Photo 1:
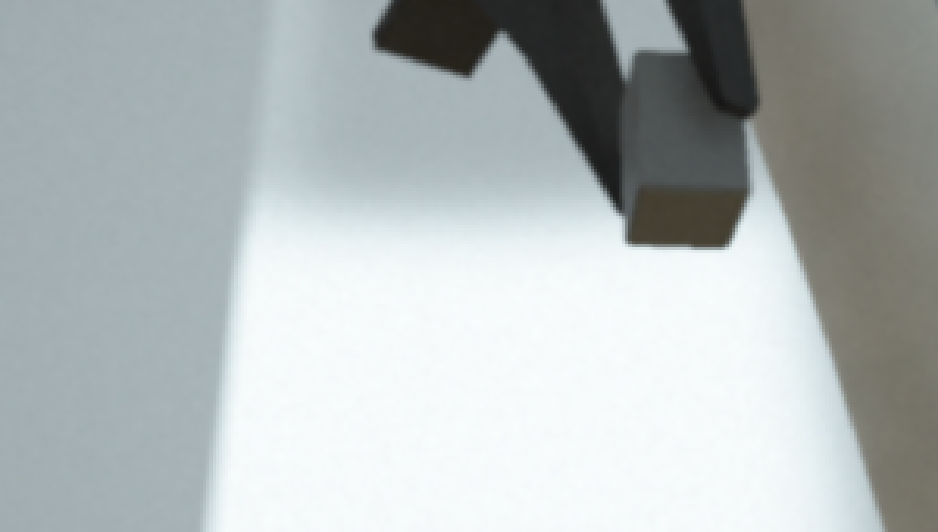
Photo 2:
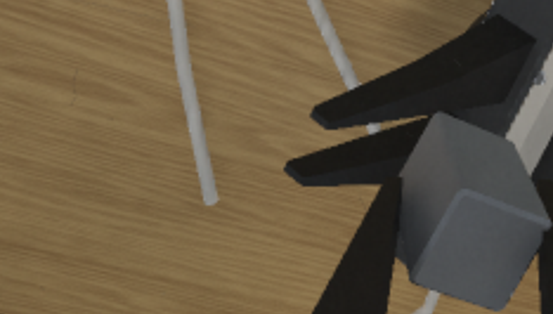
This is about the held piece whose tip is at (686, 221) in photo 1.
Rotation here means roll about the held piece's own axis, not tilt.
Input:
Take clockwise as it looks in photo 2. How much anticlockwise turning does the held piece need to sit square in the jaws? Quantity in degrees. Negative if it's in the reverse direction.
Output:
27
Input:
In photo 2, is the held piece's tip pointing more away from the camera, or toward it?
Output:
Away
